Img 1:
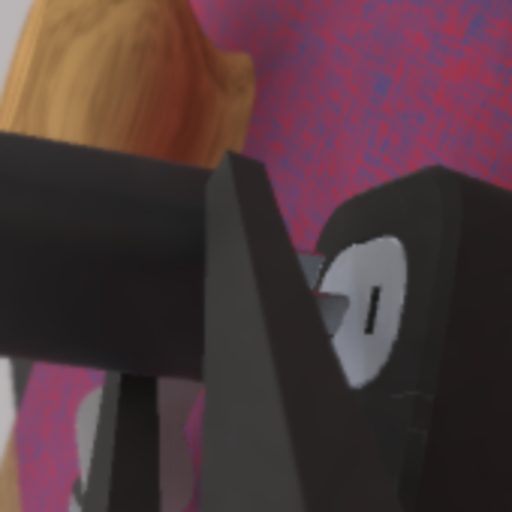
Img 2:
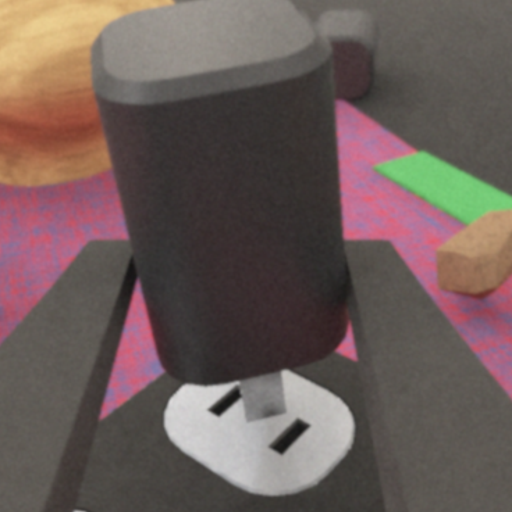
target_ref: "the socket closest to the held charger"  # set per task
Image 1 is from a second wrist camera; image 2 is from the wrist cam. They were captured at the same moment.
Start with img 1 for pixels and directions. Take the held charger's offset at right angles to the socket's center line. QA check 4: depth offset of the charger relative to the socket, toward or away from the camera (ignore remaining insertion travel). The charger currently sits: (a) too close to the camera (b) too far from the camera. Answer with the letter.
b
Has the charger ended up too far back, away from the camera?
Yes
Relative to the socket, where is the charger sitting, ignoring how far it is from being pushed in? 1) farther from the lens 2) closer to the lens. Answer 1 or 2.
1
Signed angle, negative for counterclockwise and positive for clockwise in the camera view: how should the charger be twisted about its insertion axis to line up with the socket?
-39°
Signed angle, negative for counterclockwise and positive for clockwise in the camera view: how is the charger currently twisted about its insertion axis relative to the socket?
39°
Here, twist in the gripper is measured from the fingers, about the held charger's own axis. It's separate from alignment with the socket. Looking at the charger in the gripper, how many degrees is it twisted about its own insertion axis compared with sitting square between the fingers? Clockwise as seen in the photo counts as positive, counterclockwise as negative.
-12°
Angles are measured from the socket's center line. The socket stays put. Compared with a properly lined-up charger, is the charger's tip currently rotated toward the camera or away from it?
The tip is rotated 2° away from the camera.
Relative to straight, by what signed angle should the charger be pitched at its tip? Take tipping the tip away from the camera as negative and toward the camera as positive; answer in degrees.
+2°
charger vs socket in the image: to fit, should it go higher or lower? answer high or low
low
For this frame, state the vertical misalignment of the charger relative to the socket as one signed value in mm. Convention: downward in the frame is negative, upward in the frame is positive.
+2 mm
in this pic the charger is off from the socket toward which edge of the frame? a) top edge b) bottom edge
a
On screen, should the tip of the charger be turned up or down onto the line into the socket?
down
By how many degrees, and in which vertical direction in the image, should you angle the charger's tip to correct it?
6° down
